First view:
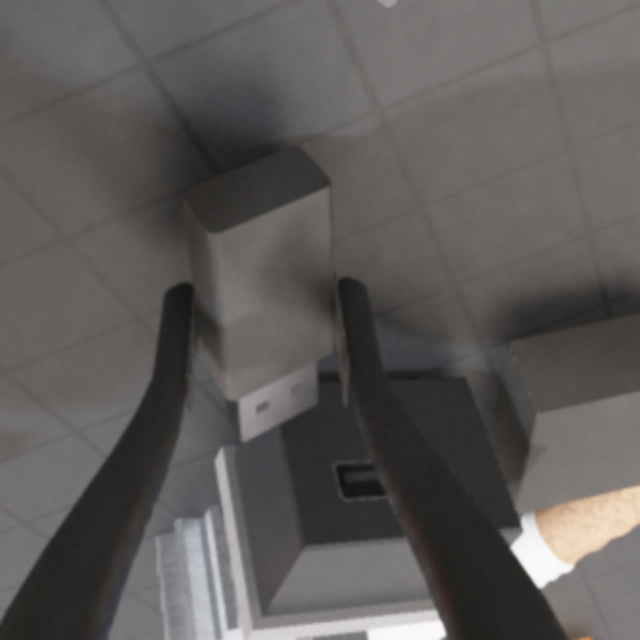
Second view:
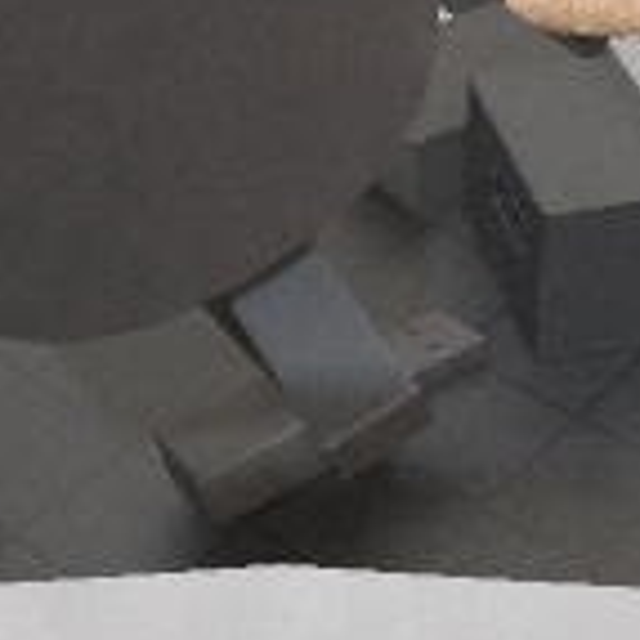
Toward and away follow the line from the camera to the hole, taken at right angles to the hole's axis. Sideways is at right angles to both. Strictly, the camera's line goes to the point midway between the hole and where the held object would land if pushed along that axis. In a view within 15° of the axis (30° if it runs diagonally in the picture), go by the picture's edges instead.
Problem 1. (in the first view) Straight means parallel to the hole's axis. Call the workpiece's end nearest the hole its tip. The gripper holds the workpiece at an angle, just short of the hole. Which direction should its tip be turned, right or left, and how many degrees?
Left, 17 degrees
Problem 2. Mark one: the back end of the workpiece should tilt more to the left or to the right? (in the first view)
right
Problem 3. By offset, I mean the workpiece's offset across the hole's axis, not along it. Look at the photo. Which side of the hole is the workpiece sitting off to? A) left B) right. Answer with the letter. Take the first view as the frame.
A
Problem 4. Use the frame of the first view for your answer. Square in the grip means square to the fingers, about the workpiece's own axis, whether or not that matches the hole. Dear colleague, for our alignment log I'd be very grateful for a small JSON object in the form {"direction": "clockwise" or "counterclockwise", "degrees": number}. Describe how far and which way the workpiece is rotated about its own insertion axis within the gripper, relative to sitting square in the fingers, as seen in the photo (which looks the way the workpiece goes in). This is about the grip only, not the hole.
{"direction": "counterclockwise", "degrees": 27}
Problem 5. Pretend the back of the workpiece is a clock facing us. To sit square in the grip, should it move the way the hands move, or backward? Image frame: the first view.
It should move the way the hands move, 27°.
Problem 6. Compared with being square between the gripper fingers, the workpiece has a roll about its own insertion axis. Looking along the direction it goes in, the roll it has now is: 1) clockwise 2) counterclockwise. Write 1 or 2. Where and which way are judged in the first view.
2
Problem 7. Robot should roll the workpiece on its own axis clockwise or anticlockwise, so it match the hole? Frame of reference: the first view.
clockwise
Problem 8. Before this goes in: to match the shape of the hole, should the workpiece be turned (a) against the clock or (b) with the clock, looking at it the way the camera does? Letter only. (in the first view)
b
